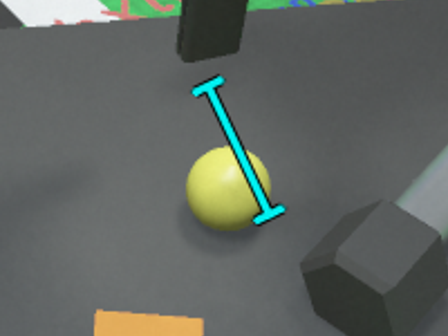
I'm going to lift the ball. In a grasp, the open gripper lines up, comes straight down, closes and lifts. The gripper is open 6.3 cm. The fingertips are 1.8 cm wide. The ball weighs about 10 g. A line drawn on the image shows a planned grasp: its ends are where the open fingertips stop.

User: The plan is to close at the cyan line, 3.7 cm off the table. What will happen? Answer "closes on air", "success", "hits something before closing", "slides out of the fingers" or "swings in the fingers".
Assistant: closes on air
